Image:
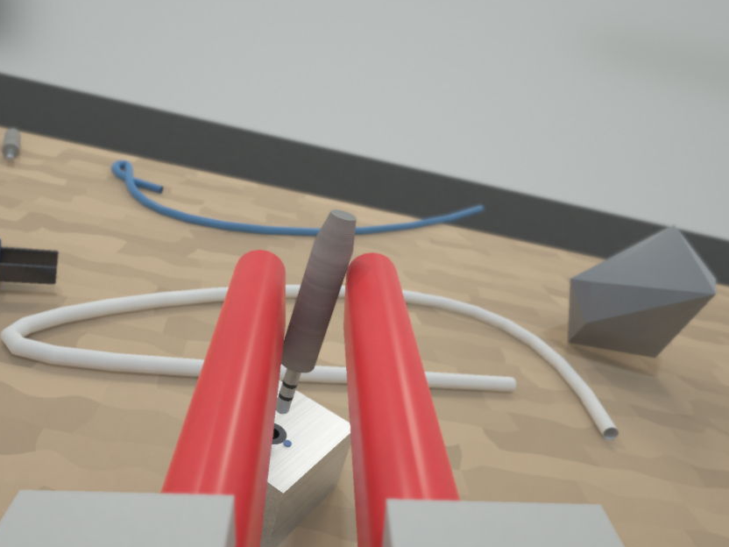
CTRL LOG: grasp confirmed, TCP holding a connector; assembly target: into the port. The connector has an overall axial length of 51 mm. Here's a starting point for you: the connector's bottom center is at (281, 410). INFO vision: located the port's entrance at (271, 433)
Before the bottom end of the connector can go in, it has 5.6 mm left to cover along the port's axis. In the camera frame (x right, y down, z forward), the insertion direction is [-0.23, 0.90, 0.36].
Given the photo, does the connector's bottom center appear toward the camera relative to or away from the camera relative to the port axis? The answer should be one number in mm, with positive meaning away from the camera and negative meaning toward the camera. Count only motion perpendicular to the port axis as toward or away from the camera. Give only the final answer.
2
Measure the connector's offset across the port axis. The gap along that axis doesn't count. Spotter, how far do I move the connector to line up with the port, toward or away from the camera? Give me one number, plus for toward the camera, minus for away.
+2 mm
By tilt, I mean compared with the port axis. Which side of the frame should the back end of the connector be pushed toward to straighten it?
Left
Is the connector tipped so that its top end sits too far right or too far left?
right
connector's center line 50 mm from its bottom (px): (342, 217)
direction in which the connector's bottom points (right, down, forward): [-0.27, 0.89, 0.36]
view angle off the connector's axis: 53.7 degrees
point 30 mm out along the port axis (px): (299, 324)
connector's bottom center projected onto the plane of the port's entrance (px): (276, 429)
